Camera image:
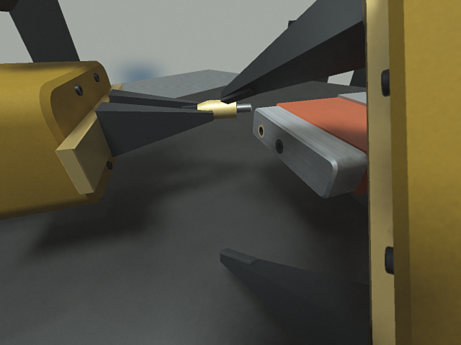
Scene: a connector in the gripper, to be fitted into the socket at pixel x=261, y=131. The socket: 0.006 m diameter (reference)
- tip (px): (251, 107)
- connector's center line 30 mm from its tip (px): (207, 110)
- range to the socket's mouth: 14.4 cm
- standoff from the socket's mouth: 4.0 mm
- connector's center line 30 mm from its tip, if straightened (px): (208, 112)
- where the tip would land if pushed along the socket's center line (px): (256, 107)
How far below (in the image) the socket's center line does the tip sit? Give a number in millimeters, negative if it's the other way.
-16.4
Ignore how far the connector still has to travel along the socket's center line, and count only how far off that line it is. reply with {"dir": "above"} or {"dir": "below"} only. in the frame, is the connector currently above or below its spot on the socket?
{"dir": "above"}
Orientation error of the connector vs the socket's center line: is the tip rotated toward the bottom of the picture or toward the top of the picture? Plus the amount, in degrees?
down, 3.4°
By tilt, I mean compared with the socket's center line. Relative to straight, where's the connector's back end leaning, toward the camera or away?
It's leaning away from the camera.
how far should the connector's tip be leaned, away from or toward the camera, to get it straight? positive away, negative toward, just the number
+12.8°
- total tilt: 13.2°
